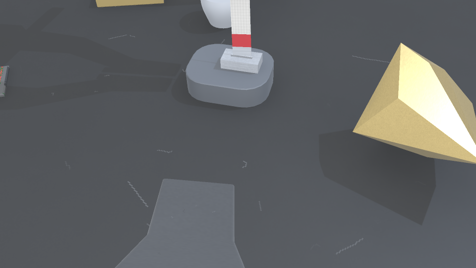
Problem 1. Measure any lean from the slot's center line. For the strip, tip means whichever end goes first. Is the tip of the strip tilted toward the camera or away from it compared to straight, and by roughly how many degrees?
Toward the camera, 18.3°
